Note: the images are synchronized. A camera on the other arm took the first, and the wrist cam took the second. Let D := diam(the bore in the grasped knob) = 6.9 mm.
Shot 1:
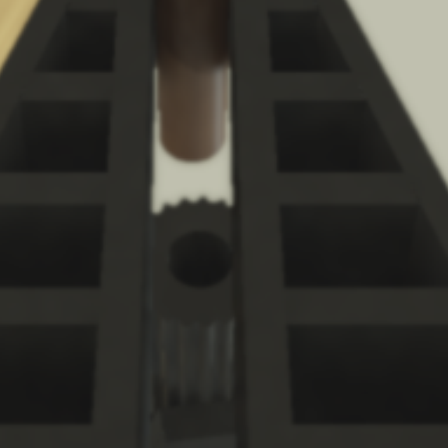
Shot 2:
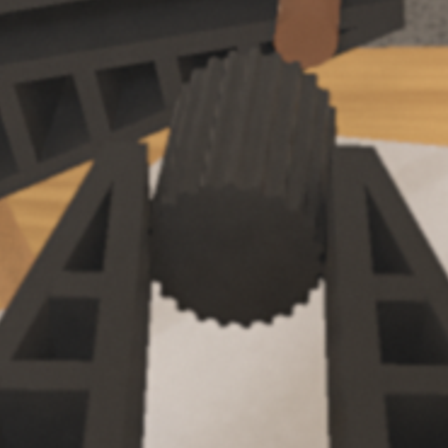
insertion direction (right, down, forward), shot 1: [0.00, -0.70, -0.71]
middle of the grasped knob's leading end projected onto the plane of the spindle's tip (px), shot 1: (200, 169)
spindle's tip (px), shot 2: (305, 41)
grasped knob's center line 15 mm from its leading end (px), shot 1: (200, 333)
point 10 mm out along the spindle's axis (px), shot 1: (192, 194)
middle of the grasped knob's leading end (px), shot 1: (200, 258)

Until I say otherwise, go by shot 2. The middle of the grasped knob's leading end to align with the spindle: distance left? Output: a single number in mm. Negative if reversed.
-4.1

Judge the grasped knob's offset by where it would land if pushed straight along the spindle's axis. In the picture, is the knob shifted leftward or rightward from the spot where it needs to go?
It's shifted leftward.
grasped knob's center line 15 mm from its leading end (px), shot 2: (240, 211)
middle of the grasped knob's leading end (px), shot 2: (256, 120)

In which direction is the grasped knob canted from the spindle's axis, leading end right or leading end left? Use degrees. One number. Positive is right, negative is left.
1
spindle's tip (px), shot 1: (192, 135)
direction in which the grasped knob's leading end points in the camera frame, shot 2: [0.11, -0.63, 0.77]
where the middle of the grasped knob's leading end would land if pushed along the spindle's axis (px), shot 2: (267, 39)
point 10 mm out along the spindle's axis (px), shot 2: (300, 91)
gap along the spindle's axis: 15.9 mm

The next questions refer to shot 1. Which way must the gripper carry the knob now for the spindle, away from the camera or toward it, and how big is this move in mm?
Away from the camera, 4.0 mm.

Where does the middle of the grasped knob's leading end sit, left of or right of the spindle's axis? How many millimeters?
0.8 mm right
